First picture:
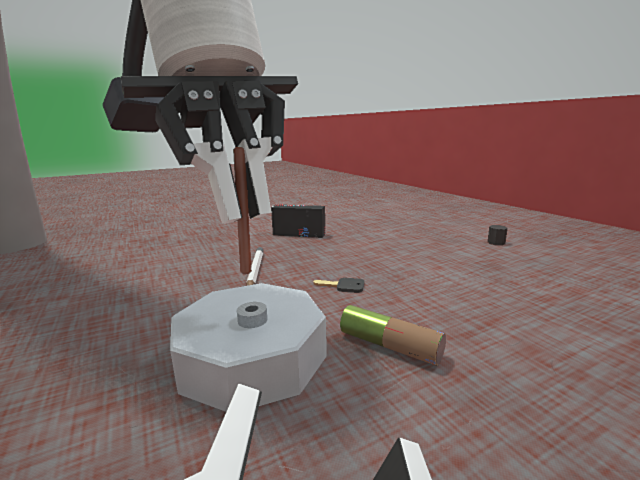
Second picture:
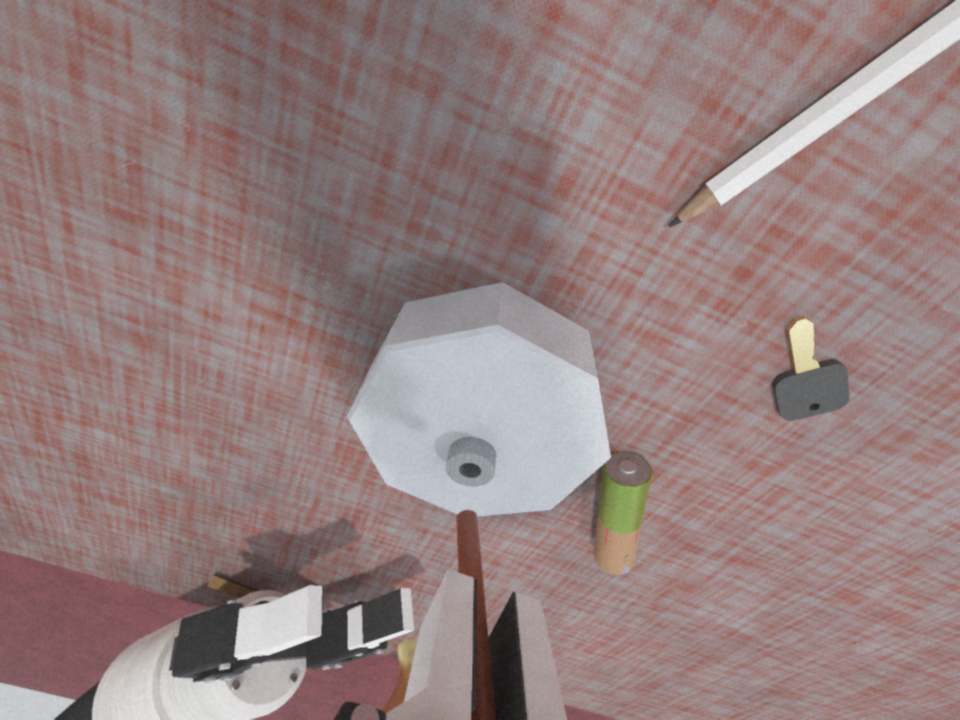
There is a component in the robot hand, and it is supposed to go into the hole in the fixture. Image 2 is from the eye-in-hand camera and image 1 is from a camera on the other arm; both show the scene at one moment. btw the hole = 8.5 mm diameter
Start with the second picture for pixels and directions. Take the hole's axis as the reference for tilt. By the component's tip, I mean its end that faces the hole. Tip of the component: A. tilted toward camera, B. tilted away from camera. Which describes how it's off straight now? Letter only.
B
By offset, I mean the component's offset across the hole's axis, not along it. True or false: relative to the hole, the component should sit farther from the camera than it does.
True
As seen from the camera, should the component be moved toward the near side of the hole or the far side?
far
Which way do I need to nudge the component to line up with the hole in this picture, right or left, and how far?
Left, 1.0 mm
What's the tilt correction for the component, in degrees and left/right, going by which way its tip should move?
8.4° right
